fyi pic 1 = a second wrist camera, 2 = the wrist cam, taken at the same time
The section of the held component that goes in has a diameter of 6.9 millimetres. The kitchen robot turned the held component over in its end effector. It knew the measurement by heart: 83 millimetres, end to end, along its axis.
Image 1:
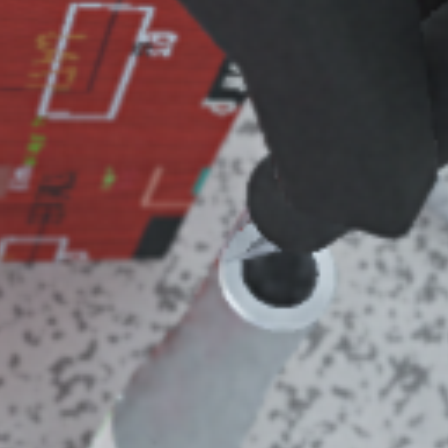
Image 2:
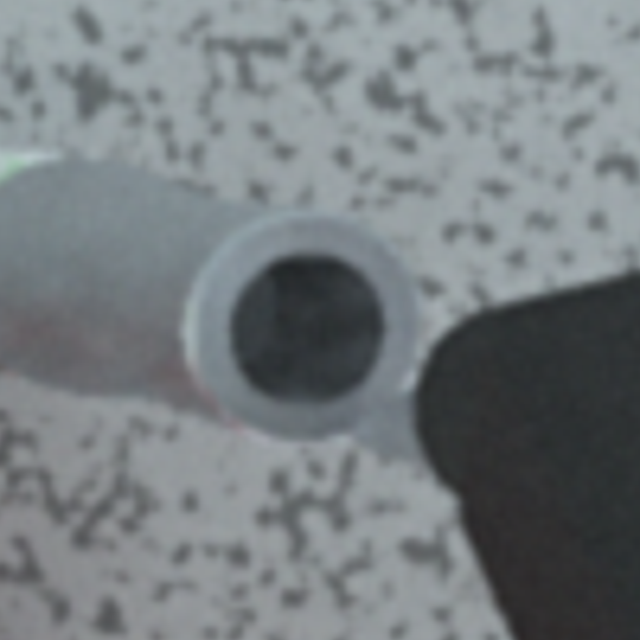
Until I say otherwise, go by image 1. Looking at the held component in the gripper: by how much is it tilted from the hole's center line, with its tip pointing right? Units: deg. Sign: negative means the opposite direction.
-8
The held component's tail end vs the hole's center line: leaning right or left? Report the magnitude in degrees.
right, 8 degrees
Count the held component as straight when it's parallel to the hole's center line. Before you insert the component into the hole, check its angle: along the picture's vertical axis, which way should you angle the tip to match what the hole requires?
Down
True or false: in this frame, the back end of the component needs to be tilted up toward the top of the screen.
True
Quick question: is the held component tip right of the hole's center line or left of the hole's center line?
left
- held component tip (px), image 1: [223, 257]
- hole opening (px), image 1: [280, 270]
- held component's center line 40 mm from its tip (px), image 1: [422, 105]
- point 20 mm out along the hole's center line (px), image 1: [341, 178]
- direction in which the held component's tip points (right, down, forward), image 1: [-0.53, 0.37, 0.76]
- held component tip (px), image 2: [366, 435]
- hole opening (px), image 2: [307, 329]
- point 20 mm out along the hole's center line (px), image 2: [473, 370]
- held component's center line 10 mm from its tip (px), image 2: [452, 422]
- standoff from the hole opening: 1.0 mm
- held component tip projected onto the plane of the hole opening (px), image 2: [359, 432]
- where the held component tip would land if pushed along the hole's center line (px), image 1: [221, 261]
